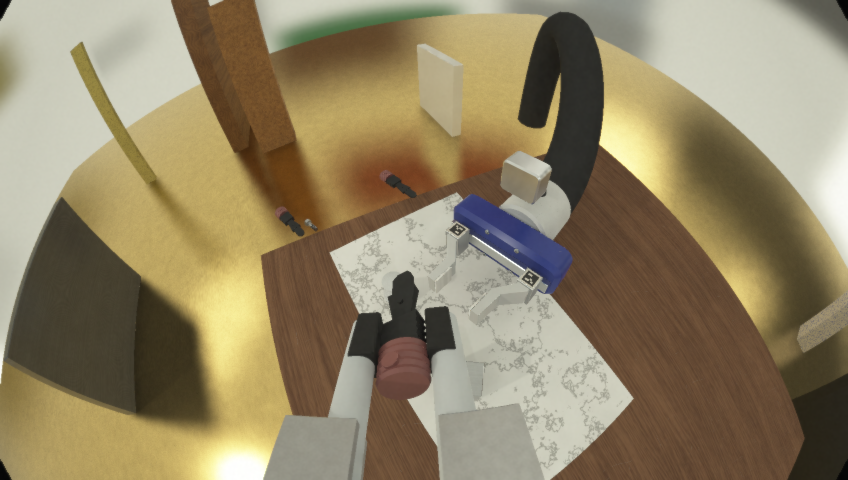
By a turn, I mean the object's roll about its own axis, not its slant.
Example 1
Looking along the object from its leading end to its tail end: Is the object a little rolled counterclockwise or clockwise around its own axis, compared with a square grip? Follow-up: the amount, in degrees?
clockwise, 23 degrees
